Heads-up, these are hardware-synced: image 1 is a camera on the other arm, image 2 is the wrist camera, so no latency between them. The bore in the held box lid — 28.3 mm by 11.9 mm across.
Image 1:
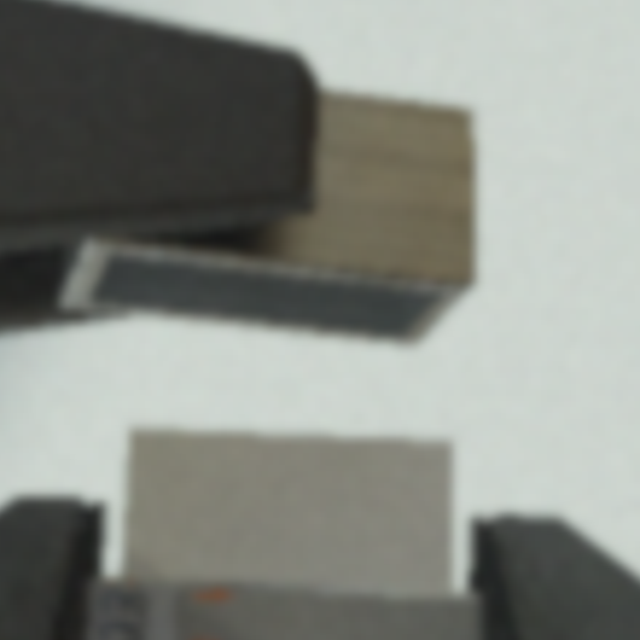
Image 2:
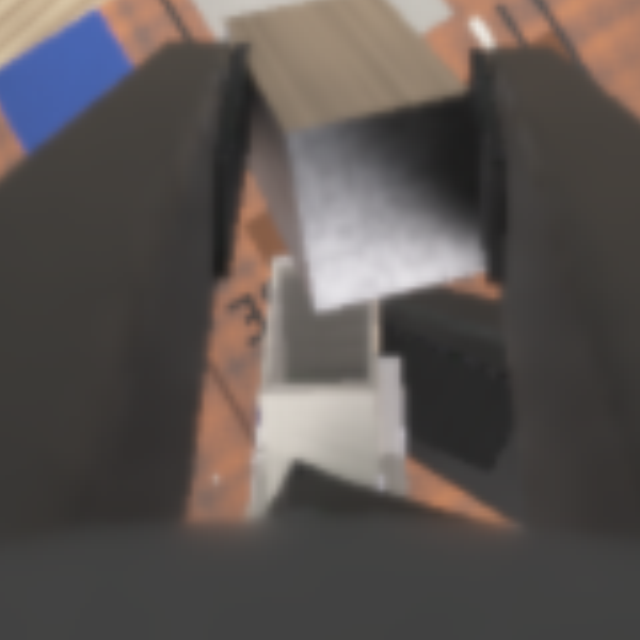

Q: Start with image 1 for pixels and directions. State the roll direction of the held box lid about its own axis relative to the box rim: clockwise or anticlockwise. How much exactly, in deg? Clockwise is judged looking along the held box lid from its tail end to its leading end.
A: Anticlockwise, 14°

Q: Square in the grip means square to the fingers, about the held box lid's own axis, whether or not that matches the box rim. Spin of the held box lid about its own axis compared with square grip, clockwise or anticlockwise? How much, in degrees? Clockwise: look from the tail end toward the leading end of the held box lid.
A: Anticlockwise, 14°

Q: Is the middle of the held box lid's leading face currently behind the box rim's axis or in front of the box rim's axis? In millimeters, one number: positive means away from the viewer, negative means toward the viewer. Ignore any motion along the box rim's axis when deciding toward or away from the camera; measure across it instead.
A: -4.7

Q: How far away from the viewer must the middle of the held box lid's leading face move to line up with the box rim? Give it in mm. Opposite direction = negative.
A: 4.7

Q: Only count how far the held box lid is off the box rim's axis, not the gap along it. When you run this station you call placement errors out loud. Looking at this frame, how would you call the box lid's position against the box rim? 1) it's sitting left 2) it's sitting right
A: 1

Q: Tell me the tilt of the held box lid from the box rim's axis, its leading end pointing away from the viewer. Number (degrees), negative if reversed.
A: -5

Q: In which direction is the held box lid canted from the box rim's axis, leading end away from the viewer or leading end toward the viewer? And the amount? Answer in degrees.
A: Toward, 5°
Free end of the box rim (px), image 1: [289, 445]
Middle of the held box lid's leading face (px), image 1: [263, 298]
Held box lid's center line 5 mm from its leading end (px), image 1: [264, 243]
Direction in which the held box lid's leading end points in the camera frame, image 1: [-0.05, 0.93, -0.36]
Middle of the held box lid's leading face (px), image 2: [362, 216]
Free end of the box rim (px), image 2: [320, 318]
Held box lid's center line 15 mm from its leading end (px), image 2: [337, 65]
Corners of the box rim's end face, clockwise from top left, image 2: [272, 257], [372, 253], [375, 391], [259, 395]
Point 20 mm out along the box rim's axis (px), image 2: [305, 123]
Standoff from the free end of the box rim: 11.6 mm
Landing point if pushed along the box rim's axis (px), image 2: [369, 330]
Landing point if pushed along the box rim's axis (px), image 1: [258, 433]
